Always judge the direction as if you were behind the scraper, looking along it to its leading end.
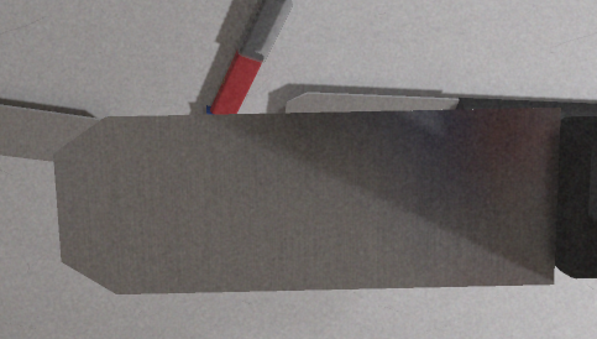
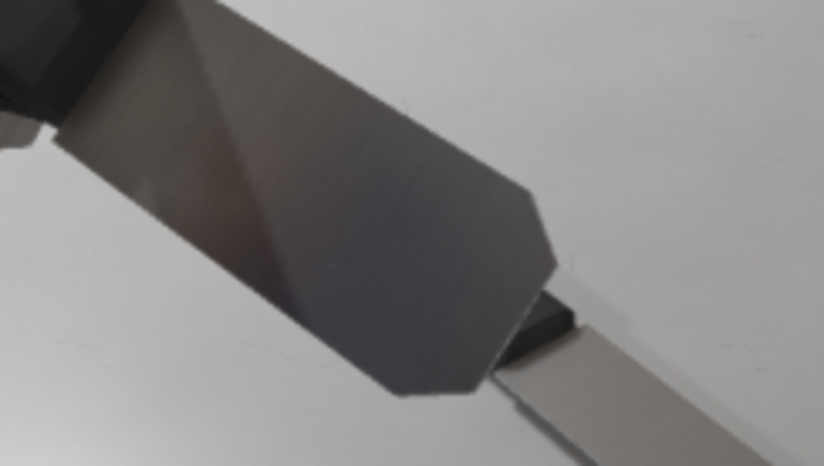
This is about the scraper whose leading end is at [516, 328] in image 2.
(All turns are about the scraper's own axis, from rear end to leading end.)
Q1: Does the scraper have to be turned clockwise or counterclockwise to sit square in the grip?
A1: clockwise
